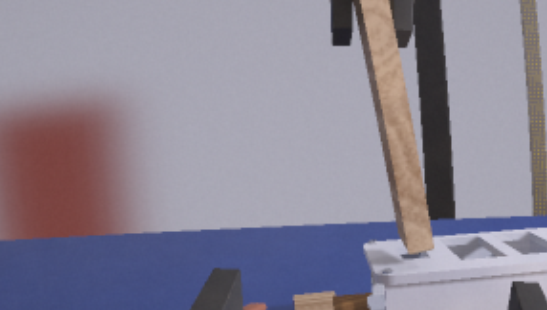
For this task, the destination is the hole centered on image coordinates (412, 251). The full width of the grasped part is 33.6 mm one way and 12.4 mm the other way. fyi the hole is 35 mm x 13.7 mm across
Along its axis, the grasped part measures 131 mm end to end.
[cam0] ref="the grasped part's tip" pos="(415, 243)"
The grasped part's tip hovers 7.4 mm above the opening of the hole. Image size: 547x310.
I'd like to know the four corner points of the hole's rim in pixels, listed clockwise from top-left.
(395, 246), (419, 244), (430, 257), (403, 259)

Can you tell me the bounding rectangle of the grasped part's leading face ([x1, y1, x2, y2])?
[401, 232, 431, 254]

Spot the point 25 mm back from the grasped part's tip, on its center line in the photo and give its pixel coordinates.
(407, 194)

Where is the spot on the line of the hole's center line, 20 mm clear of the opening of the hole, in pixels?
(409, 213)

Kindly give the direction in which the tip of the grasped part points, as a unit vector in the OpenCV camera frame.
[0.20, 0.94, 0.29]

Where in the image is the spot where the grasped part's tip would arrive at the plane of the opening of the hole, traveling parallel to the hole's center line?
(416, 257)

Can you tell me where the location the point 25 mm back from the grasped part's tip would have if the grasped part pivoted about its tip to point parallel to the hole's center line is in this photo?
(412, 193)

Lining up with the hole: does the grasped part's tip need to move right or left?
Left

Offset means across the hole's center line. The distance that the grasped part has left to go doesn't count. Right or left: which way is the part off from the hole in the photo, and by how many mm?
Right, 2 mm

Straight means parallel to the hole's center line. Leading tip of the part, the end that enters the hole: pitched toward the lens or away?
Away

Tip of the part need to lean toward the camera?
Yes

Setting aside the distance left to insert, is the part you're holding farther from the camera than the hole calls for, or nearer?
Nearer

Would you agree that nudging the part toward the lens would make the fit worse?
Yes

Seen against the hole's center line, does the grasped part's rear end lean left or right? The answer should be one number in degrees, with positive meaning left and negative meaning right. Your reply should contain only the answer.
6

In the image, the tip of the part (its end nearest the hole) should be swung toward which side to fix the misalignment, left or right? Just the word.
left

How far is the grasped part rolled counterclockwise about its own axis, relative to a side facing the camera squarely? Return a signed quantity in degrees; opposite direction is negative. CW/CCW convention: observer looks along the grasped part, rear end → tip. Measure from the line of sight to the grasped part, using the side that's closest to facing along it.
7

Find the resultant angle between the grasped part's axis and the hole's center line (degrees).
10°
